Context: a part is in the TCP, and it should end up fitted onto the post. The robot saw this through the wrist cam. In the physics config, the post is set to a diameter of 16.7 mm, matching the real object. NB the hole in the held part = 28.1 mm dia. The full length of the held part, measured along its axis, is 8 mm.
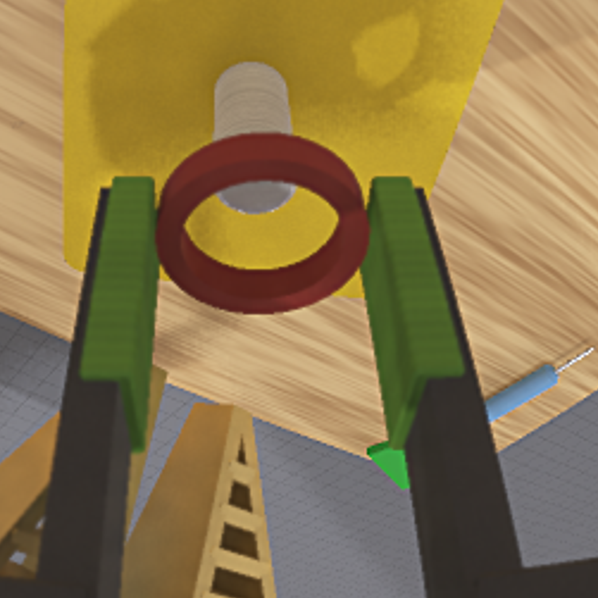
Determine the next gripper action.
It's lined up and straight, so slide it straight on.
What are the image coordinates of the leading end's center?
[261, 215]
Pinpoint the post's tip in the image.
[255, 187]
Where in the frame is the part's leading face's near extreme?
[256, 131]
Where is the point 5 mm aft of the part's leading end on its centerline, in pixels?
[262, 234]
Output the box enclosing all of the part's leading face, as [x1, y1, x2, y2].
[158, 130, 363, 285]
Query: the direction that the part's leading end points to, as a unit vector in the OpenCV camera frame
[0.00, -0.67, 0.74]
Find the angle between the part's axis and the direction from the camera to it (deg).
42.0 degrees
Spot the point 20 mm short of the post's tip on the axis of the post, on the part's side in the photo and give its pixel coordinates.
[259, 260]
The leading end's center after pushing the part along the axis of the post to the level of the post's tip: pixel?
[258, 171]
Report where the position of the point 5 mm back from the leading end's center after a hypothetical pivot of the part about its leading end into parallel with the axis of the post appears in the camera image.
[262, 234]
